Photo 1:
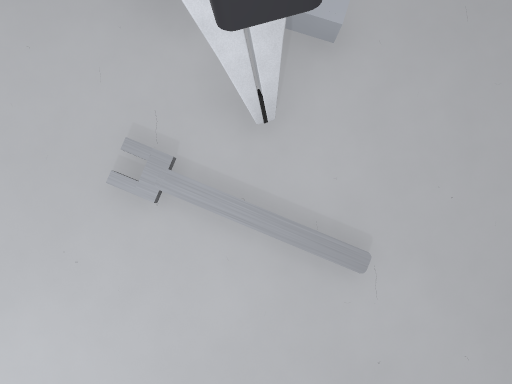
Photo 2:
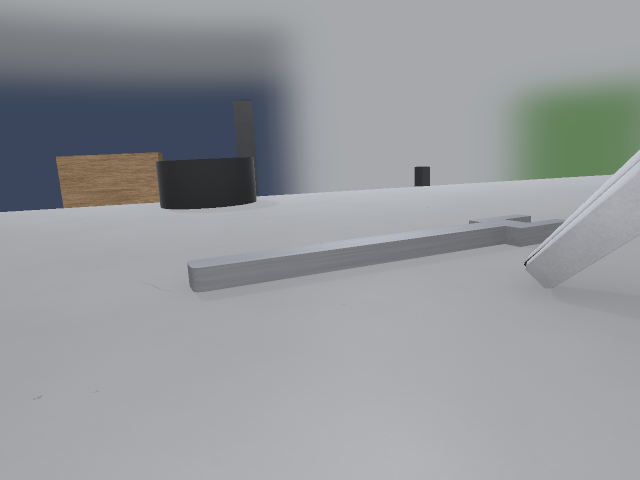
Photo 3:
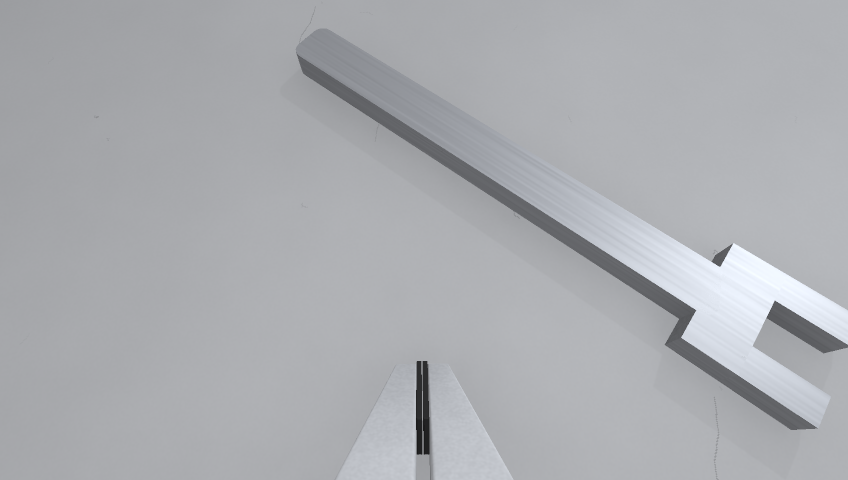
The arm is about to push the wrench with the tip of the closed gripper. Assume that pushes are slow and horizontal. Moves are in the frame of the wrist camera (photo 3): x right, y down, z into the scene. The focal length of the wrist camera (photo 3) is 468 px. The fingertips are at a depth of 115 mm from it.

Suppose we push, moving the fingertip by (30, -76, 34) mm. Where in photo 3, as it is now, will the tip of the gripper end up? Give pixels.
(517, 107)

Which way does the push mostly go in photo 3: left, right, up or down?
up

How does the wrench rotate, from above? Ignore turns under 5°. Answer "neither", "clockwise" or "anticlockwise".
clockwise

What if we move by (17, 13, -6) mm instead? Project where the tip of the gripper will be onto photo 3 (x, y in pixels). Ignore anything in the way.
(495, 441)
